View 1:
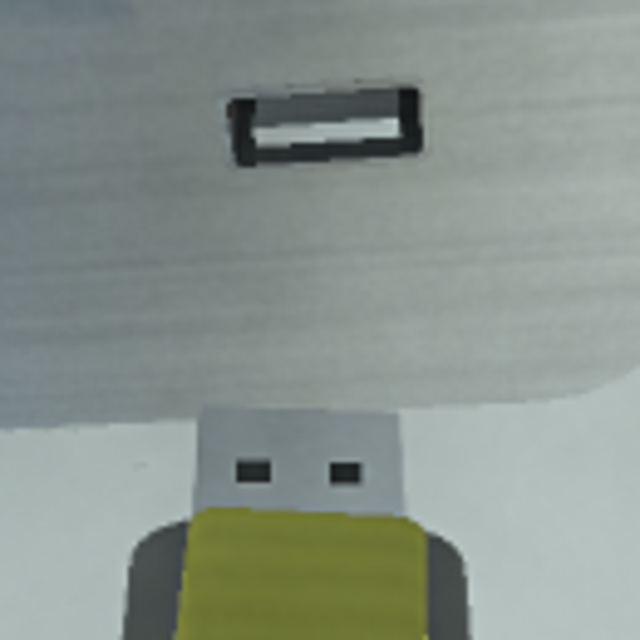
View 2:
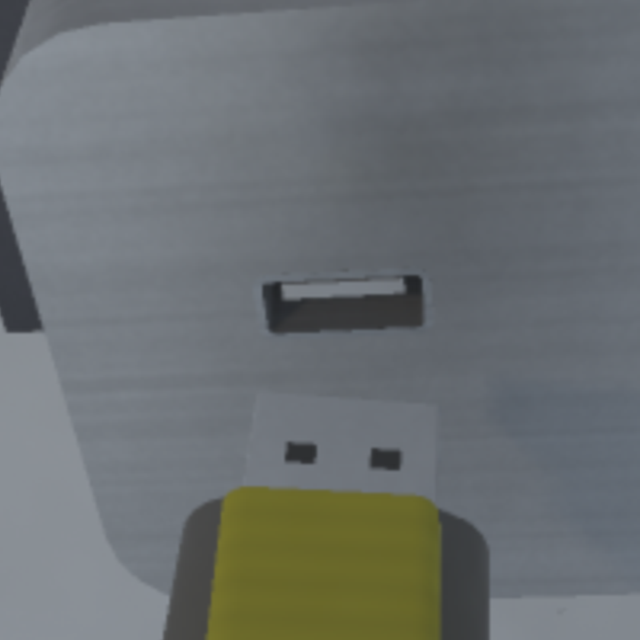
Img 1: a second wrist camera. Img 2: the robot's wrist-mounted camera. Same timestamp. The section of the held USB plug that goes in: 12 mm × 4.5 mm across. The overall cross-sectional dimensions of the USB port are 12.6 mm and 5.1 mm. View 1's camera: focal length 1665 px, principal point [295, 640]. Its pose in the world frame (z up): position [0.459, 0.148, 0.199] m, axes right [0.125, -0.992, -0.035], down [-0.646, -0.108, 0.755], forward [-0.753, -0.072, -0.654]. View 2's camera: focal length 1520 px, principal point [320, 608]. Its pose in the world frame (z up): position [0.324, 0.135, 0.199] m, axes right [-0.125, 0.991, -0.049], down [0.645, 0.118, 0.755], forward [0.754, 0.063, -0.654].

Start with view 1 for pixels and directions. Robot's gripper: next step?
Roll the held USB plug 8 degrees counterclockwise, as seen from its tail end. Shift the held USB plug 0.8 mm right and 7.3 mm to the near side. Then slide it straight in.
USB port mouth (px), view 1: [325, 127]
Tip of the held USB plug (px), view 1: [298, 434]
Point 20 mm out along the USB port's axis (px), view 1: [317, 319]
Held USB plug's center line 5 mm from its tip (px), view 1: [298, 492]
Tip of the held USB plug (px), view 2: [347, 421]
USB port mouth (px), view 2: [343, 304]
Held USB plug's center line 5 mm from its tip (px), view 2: [342, 474]
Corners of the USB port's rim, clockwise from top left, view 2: [260, 282], [422, 274], [425, 326], [268, 334]
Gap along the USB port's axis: 21.7 mm
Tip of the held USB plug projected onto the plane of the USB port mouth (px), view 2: [358, 226]
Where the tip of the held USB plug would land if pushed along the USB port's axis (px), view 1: [309, 221]
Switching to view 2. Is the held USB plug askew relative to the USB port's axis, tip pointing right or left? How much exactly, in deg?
1 degree right
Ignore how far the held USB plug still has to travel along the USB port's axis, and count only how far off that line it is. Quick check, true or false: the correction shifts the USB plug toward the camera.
False
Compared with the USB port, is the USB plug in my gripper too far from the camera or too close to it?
It's too close to the camera.
